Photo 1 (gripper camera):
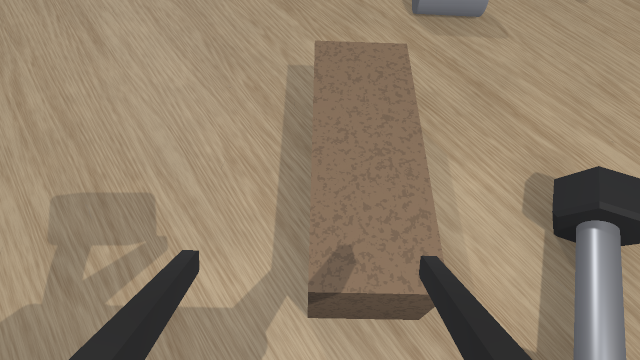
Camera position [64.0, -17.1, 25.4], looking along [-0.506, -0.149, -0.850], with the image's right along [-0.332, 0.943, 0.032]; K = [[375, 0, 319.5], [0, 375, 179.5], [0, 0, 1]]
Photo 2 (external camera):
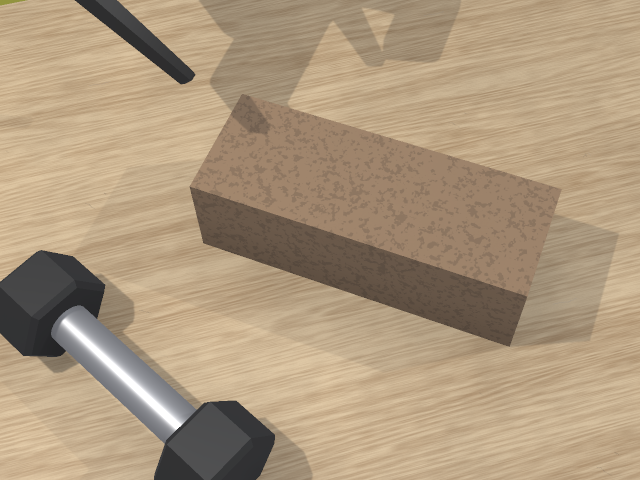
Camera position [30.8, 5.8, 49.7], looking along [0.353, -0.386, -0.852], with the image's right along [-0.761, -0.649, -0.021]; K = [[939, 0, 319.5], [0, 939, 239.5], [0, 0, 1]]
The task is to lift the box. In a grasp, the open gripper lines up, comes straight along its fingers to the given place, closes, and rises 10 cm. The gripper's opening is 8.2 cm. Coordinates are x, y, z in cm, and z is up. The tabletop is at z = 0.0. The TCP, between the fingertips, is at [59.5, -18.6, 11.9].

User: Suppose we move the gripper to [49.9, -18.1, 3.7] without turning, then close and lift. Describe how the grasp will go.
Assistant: It's held firmly, and lifts cleanly.

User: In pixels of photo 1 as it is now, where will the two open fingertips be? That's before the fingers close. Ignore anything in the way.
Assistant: [304, 176] and [423, 179]
